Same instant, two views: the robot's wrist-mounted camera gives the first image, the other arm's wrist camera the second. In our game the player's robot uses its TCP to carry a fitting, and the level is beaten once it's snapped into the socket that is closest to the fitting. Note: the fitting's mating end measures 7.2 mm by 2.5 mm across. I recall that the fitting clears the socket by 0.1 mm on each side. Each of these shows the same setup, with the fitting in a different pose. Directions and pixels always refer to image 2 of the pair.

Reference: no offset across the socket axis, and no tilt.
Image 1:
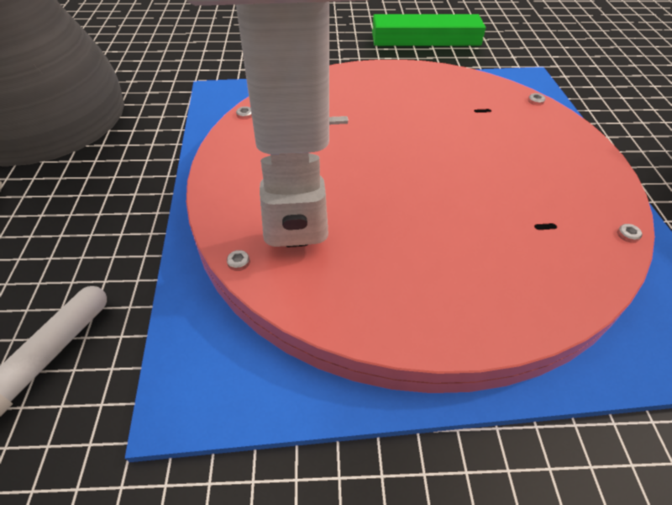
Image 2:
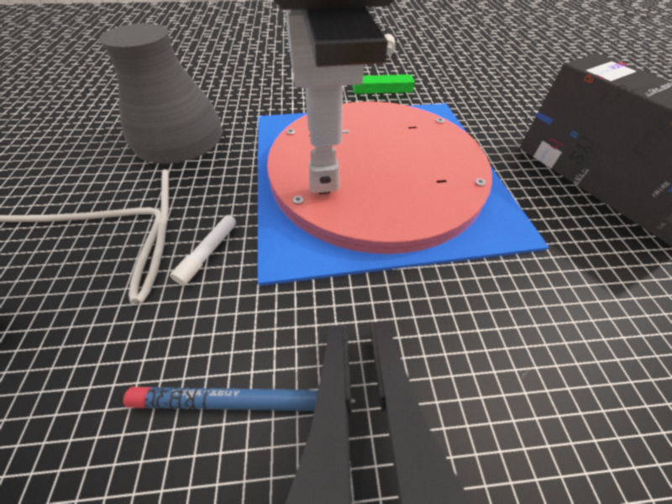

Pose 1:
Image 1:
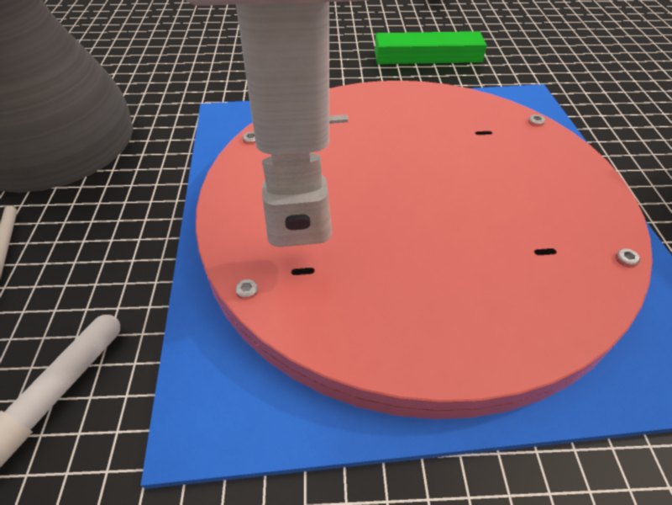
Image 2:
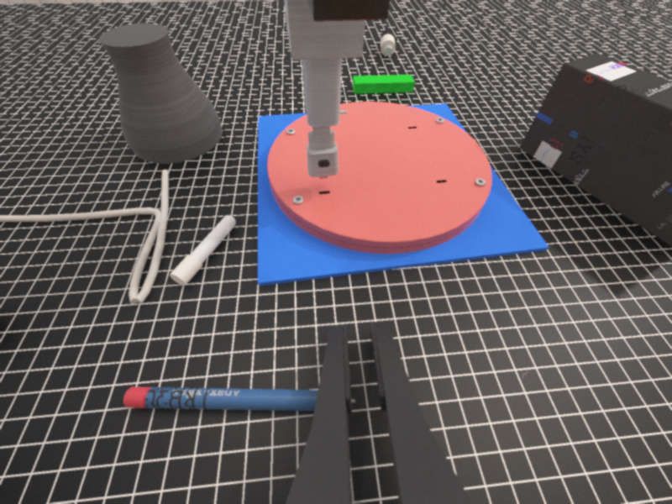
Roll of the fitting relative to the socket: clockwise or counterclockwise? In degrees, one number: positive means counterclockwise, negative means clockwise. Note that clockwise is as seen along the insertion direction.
0

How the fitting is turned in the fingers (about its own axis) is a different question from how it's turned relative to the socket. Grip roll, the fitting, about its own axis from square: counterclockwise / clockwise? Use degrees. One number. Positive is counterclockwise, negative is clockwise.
0

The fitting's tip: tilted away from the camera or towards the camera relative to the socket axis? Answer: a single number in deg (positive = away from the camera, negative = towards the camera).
0
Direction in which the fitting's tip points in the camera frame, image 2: [0.01, 0.62, 0.78]

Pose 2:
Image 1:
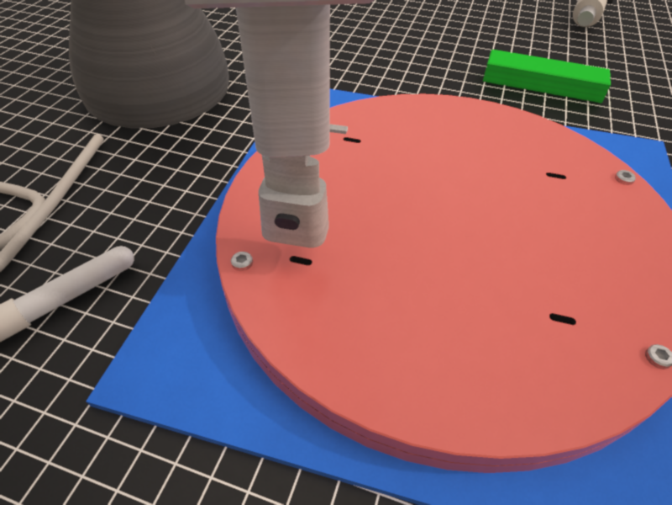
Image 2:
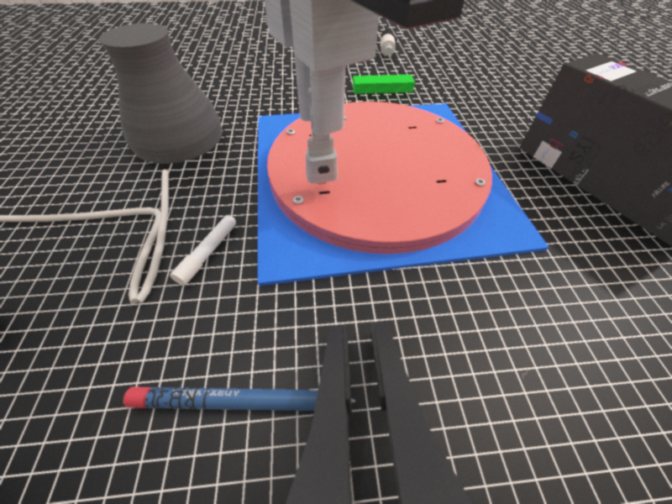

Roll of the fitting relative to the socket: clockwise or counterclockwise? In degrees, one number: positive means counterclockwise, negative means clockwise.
4

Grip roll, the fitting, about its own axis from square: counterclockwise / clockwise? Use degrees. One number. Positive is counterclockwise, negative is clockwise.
-17

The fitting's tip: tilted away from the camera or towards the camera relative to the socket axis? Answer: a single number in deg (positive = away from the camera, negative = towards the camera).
0
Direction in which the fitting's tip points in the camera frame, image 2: [-0.01, 0.62, 0.78]

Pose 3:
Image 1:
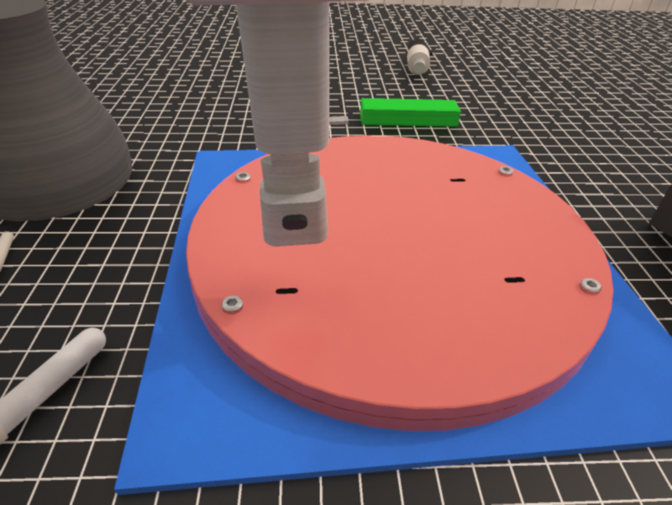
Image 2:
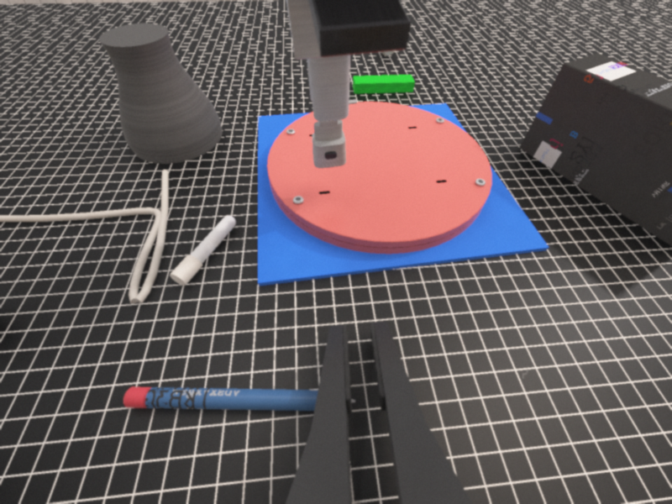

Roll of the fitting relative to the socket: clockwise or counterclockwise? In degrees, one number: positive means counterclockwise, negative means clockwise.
0

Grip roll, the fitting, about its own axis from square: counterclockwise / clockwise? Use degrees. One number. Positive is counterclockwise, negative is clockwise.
0

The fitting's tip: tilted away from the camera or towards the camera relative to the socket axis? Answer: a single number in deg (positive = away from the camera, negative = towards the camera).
9
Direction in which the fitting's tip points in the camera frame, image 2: [0.00, 0.49, 0.87]

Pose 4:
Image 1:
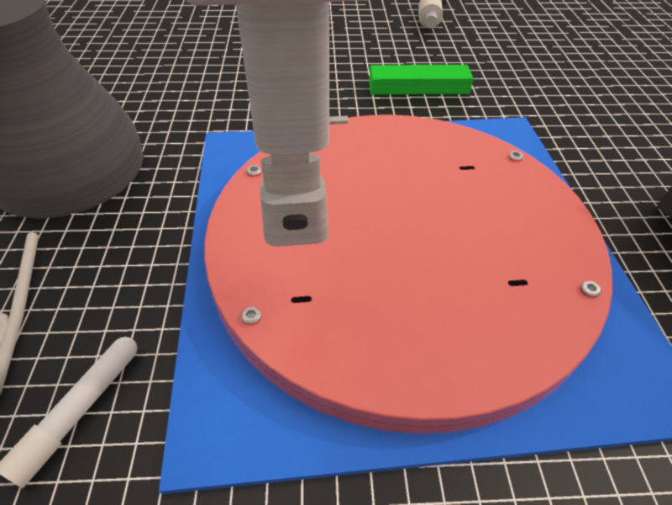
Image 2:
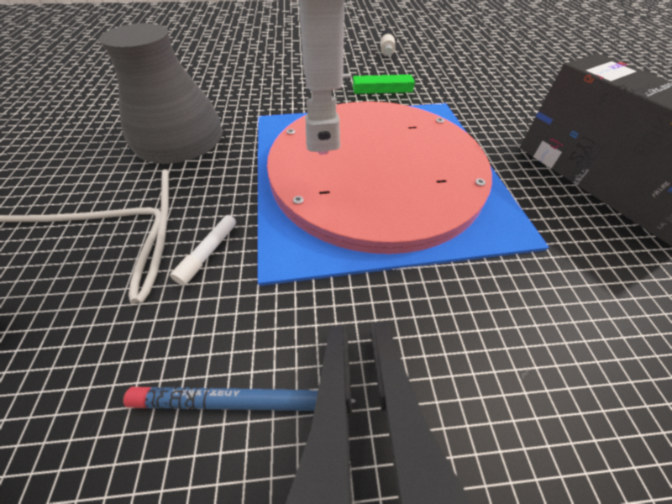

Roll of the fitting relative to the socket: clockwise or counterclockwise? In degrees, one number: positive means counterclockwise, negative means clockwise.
0

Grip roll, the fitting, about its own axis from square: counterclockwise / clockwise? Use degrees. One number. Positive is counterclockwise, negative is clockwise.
0

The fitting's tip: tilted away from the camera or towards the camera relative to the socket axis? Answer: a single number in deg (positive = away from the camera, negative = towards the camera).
0
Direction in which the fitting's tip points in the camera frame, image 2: [-0.01, 0.62, 0.78]
